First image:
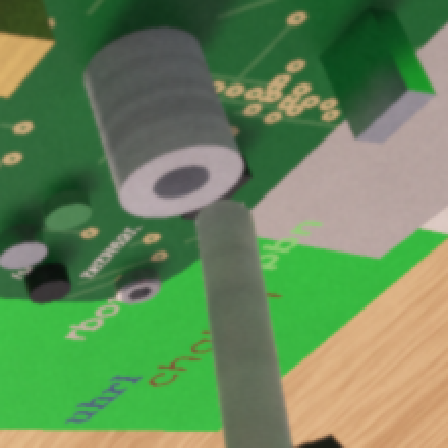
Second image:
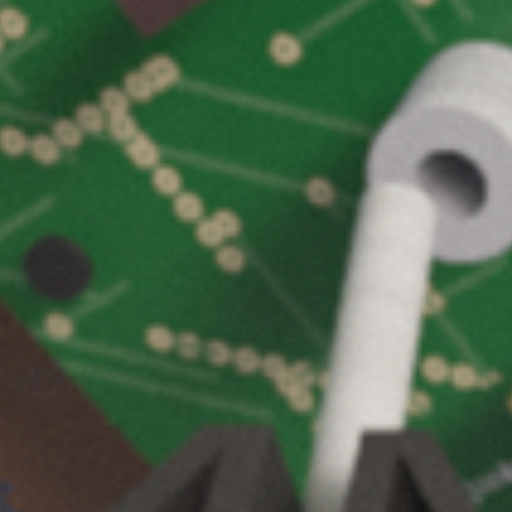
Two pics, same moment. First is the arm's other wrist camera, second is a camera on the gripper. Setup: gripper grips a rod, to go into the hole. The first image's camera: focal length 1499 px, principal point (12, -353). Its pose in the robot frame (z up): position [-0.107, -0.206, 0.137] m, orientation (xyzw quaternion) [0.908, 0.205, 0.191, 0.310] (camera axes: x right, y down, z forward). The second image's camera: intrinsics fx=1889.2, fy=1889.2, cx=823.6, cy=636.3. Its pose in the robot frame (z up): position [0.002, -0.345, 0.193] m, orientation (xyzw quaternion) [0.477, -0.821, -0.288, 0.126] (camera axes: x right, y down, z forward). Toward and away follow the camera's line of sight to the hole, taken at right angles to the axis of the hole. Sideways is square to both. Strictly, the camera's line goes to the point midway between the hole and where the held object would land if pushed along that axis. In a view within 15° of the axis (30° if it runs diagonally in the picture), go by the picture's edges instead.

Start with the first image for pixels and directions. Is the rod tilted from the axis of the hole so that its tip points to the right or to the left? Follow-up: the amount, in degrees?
right, 8°
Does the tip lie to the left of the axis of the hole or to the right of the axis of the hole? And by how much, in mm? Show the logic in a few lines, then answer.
Tip at (224, 221), hole at (181, 182)
Gap along the axis ≈ 4.6 mm
Pushed straight in, it lands at (206, 170)
Its miss has a component of 27.3 px to the right
Scale that way ≈ 11.95 px/mm
Offset = 27.3 / 11.95 = 2.3 mm
Answer: right, 2.3 mm
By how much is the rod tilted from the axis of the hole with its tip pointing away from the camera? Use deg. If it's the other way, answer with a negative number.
20
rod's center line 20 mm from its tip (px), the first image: (258, 440)
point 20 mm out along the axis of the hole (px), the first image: (263, 426)
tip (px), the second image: (398, 210)
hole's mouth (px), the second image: (450, 185)
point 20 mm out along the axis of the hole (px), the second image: (372, 325)
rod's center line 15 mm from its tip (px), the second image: (366, 394)
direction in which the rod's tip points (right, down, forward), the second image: [0.01, -0.85, 0.53]
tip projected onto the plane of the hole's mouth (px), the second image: (415, 182)
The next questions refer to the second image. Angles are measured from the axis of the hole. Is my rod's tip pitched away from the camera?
No.
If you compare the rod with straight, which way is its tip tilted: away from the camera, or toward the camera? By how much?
Toward the camera, 16 degrees
